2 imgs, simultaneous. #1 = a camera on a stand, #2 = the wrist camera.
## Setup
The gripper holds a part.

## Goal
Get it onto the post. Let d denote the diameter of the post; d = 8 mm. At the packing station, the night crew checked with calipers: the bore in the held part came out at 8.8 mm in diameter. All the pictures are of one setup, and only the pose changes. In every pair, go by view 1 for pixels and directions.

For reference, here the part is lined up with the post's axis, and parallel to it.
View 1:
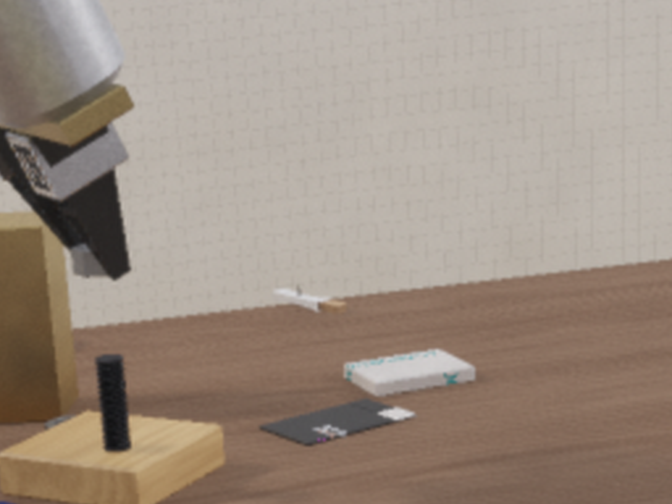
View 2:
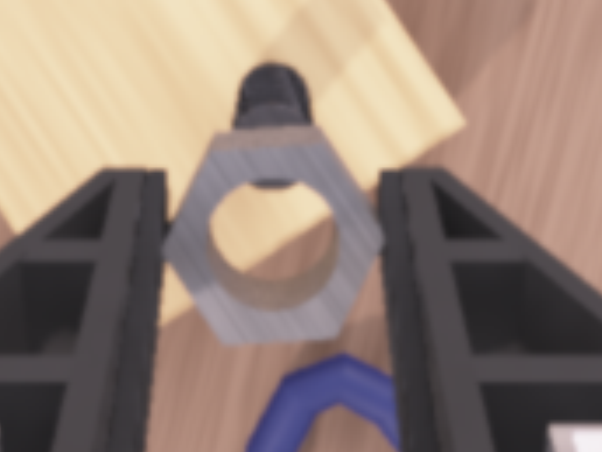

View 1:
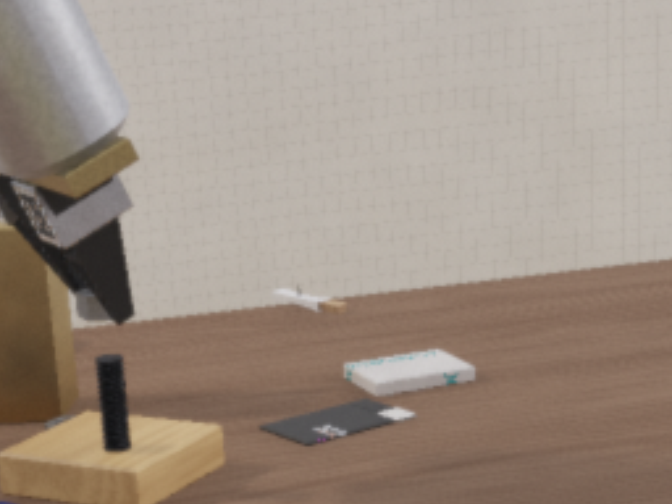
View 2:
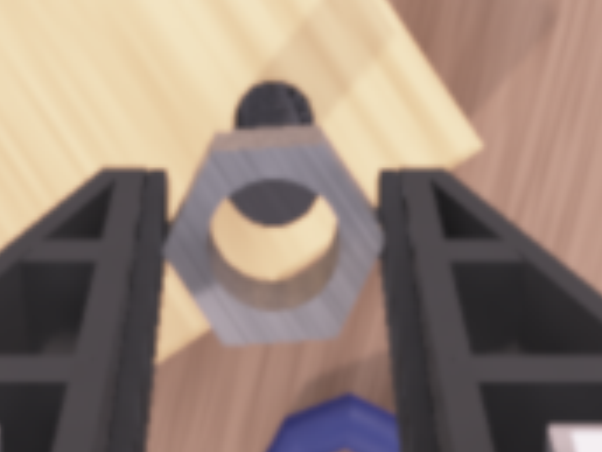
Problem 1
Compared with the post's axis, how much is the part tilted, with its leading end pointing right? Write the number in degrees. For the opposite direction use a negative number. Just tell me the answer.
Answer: 0
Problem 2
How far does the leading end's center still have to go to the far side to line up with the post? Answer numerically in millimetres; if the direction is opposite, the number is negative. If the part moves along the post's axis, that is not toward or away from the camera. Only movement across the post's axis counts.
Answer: 0.0
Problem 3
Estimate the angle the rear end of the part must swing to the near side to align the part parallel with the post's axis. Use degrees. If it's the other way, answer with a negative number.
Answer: 0
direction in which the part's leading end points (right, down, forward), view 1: [0.08, 0.94, 0.33]
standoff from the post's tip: 11.4 mm

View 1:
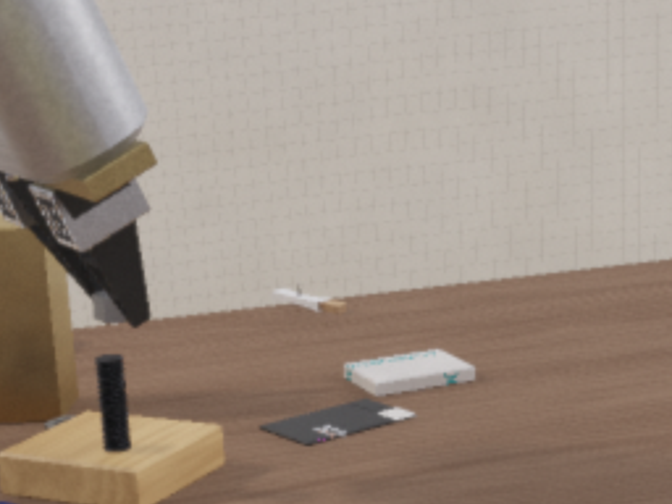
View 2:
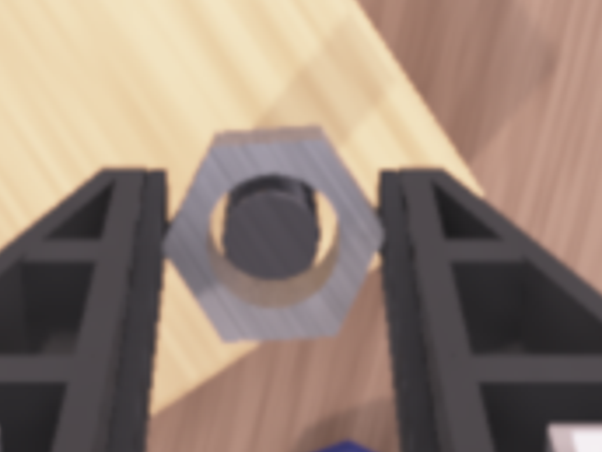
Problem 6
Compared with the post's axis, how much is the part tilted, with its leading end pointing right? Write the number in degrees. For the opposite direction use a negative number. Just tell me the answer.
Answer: -2
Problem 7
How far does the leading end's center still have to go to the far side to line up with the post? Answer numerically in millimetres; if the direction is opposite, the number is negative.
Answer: -1.4
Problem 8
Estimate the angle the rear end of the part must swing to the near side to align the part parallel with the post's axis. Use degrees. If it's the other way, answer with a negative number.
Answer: 1
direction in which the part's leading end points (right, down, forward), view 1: [0.04, 0.95, 0.30]
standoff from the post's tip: 10.0 mm
